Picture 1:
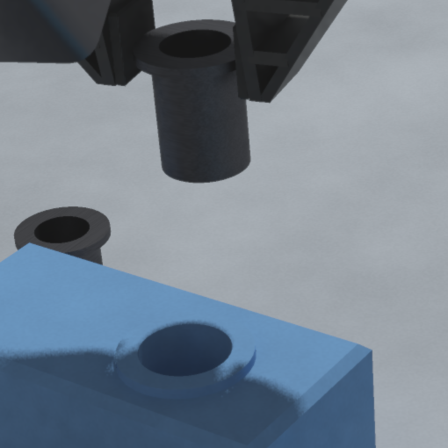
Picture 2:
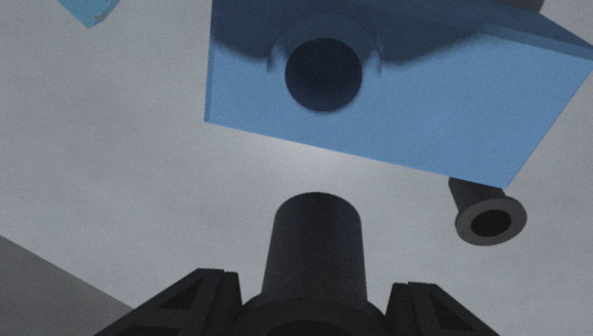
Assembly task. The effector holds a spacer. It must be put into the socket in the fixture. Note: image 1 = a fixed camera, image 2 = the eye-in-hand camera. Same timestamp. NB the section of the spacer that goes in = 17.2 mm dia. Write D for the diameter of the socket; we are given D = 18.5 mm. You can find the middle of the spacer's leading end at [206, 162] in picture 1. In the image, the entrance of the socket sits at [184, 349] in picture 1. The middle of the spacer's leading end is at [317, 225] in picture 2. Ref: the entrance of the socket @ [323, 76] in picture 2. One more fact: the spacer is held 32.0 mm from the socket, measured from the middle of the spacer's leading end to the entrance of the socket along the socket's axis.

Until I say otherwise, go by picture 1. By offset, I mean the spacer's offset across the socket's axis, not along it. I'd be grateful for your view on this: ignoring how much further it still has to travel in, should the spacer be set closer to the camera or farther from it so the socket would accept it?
closer

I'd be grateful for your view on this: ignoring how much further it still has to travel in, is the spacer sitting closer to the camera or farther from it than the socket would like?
farther

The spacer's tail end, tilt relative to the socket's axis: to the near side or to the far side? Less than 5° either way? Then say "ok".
ok

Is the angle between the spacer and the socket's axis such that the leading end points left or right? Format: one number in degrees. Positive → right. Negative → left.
0.0
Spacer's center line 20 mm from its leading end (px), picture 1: [197, 65]
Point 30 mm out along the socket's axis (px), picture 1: [170, 213]
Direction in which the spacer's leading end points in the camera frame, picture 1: [0.08, 0.85, 0.52]
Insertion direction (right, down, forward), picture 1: [0.08, 0.85, 0.52]
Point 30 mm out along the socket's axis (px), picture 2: [319, 145]
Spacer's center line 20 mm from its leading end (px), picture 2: [312, 318]
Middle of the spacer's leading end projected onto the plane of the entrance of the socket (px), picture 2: [321, 138]
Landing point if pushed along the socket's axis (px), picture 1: [219, 304]
